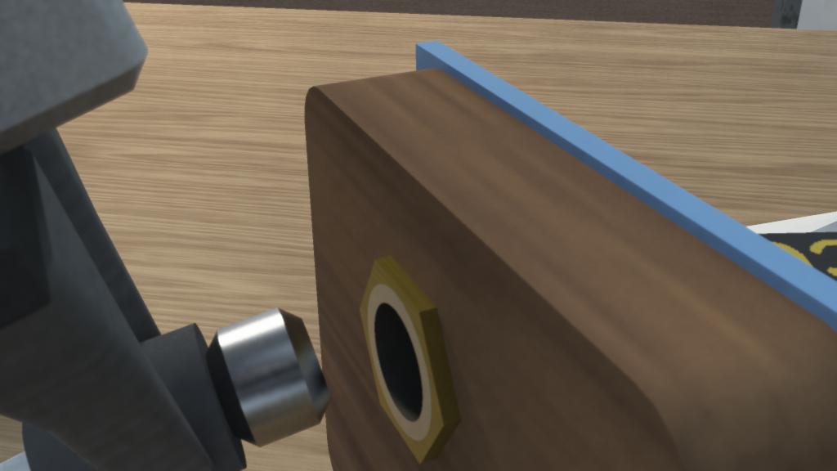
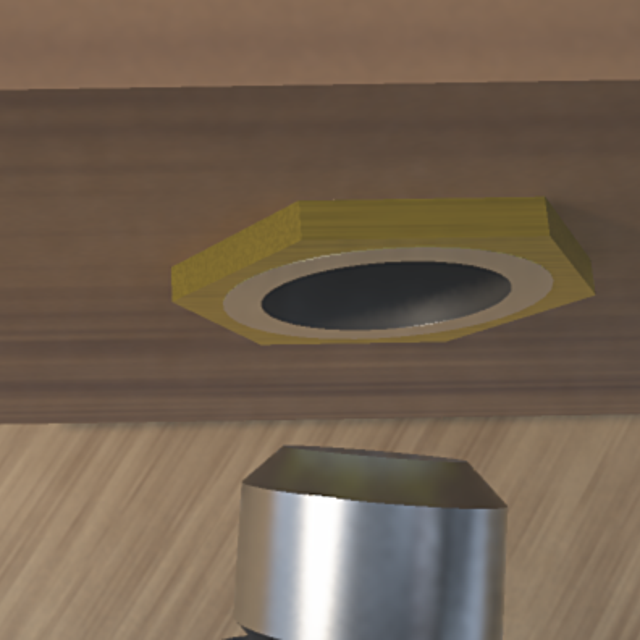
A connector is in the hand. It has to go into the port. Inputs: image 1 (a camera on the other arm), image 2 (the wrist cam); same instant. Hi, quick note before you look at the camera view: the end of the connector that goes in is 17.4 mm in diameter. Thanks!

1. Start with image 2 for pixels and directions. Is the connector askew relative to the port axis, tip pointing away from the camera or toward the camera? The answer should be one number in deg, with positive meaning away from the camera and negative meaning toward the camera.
-10
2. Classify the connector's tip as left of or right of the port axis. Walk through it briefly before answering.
Tip at (373, 453), port at (384, 298)
Gap along the axis ≈ 11.6 mm
Pushed straight in, it lands at (360, 287)
Its miss has a component of 22.3 px left
Scale that way ≈ 14.29 px/mm
Offset = 22.3 / 14.29 = 1.6 mm
=> left
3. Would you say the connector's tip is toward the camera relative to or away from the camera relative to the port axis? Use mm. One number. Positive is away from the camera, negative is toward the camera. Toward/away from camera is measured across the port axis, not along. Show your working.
Image 2: tip at (373, 453), port at (384, 298)
Image 1: tip at (316, 358), port at (397, 362)
Let g be the gap along the axis, d the offset away from image 2's camera, and s the offset to the right in image 2
s ≈ -1.6 mm
In image 2 it looks 10.3 mm out along the axis: 0.96 g + 0.27 d = 10.3
In image 1 it looks -3.5 mm across the axis (down is positive): 0.89 d + 0.45 s = -3.5
Solving: g = 11.6 mm, d = -3.1 mm
=> -3.1
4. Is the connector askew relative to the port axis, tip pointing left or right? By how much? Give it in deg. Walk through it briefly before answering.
Tip at (373, 453)
10 mm back along its center line: (365, 606)
If it were straight, that would be at (386, 609)
The difference has a component of 20.7 px left
At about 15.6 px/mm, that's 20.7 / 15.6 = 1.3 mm
Its back end leans asin(1.3 / 10) = 7° that way, so its tip points right
=> right, 7°
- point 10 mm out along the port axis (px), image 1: (332, 380)
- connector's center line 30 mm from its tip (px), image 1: (106, 438)
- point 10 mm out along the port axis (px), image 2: (395, 436)
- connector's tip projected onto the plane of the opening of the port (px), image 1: (391, 338)
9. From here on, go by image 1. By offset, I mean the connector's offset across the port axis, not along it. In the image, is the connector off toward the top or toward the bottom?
Top
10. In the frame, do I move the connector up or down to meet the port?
down
